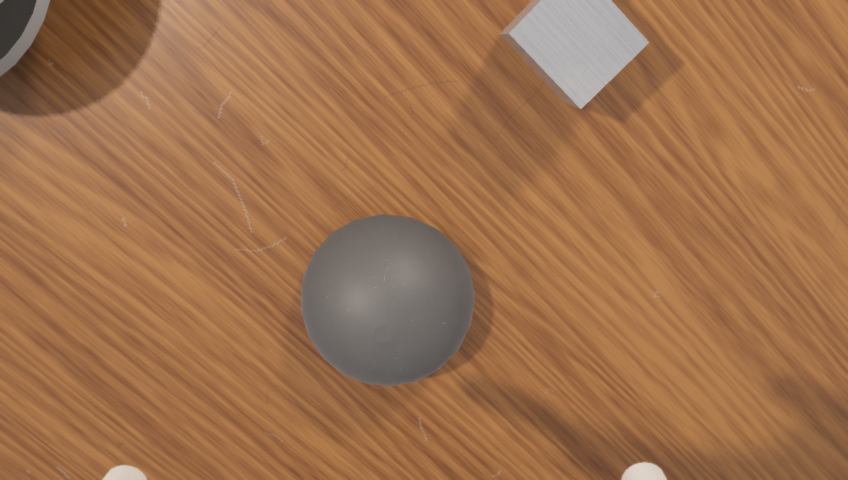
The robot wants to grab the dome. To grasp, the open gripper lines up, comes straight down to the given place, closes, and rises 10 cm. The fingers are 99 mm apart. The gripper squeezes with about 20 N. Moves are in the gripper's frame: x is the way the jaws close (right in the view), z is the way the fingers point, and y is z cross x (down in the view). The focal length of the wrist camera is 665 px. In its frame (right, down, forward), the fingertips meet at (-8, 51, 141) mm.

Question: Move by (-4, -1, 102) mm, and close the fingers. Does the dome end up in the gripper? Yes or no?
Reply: Yes

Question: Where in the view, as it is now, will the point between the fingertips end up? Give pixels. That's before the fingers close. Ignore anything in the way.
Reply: (392, 296)

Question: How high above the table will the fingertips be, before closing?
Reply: 10 mm

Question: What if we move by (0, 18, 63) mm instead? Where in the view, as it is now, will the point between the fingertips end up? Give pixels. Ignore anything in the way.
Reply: (398, 400)

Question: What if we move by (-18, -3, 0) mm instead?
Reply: (297, 467)

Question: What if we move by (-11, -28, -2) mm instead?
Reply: (326, 361)

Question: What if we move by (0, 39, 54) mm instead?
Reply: (399, 476)
